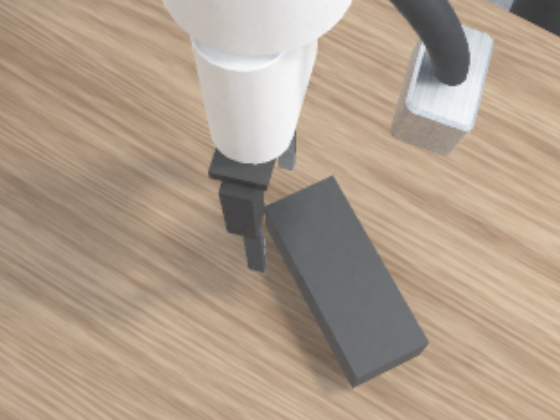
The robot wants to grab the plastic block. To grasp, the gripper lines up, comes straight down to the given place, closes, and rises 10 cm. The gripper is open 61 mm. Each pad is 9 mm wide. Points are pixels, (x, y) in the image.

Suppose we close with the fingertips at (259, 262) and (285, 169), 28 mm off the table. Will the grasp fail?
Yes.
